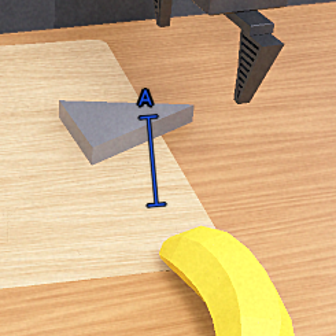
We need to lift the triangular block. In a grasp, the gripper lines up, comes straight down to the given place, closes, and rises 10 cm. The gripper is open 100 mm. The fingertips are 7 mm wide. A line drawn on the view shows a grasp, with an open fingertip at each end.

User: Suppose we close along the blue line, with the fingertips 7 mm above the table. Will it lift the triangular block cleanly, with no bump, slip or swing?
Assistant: No.
